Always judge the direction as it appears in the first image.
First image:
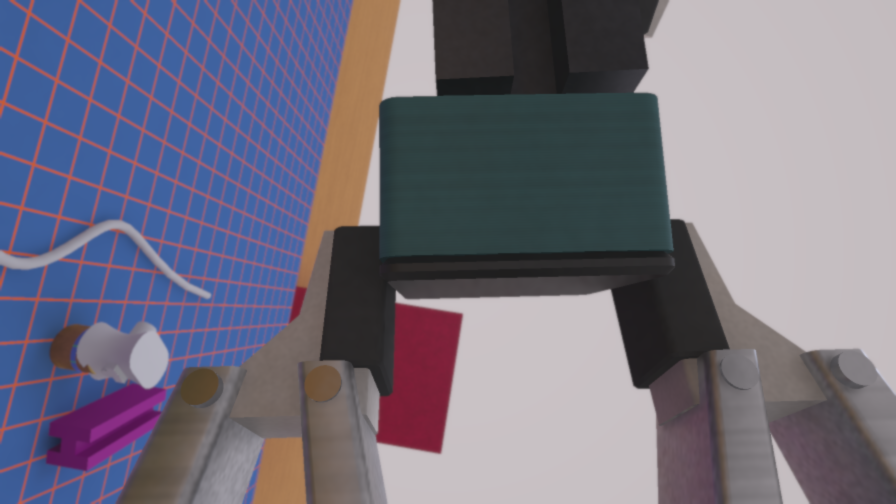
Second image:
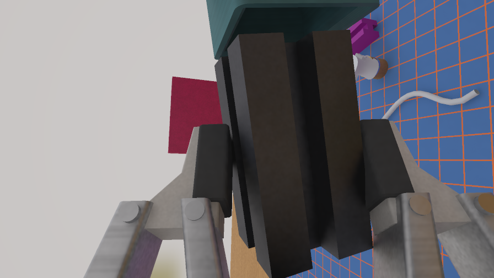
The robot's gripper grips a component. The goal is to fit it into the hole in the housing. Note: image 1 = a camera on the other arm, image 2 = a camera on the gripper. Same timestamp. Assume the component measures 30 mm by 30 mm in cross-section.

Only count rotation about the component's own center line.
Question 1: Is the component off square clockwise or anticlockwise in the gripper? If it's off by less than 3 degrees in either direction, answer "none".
Anticlockwise
